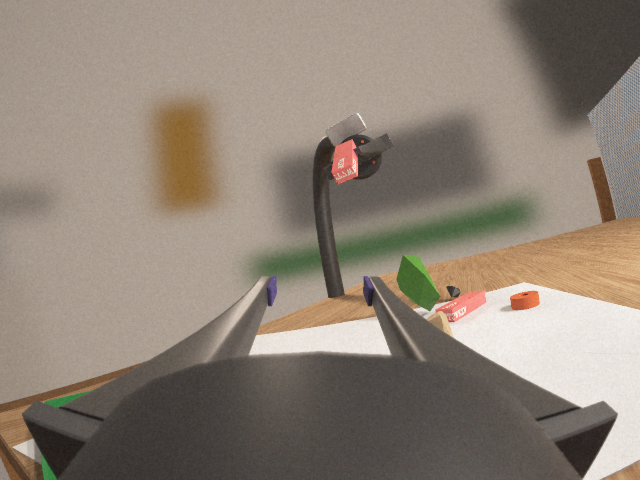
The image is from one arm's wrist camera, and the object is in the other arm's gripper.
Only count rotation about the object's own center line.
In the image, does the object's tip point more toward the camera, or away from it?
toward
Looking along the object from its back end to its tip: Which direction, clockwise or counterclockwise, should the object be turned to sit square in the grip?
clockwise
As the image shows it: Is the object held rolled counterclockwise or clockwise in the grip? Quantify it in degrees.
clockwise, 5°
